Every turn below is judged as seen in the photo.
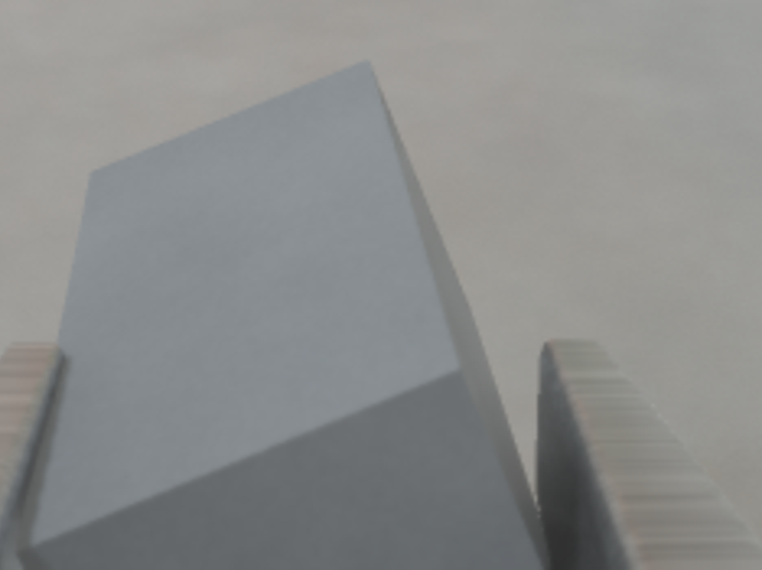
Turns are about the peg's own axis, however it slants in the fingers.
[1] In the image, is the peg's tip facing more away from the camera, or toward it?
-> away

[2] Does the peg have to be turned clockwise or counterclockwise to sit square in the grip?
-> clockwise
